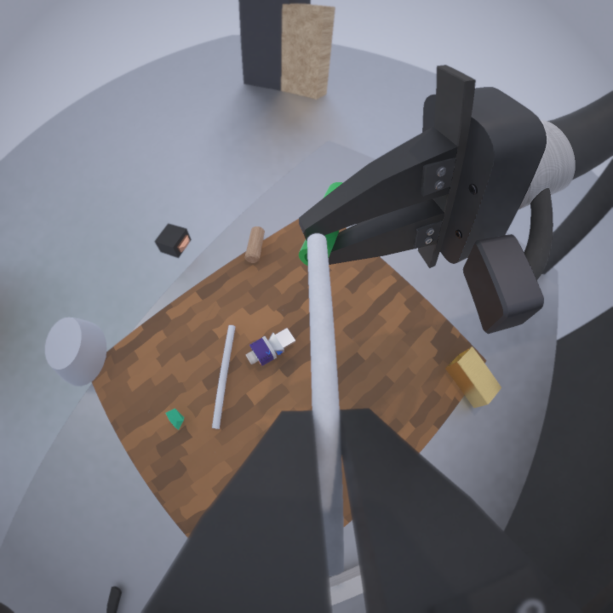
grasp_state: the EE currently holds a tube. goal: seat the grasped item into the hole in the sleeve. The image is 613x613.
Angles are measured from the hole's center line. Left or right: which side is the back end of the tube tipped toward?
Right
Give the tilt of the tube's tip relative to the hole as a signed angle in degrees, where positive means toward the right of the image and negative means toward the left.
-20°
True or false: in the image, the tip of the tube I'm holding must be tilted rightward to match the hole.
True
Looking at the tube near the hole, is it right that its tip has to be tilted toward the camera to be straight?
Yes
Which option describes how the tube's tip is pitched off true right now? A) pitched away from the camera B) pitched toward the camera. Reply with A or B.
A
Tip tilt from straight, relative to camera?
8° away from the camera.
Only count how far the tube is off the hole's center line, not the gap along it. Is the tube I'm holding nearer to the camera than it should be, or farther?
It's nearer than it should be.
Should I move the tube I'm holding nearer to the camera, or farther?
I should move it farther.
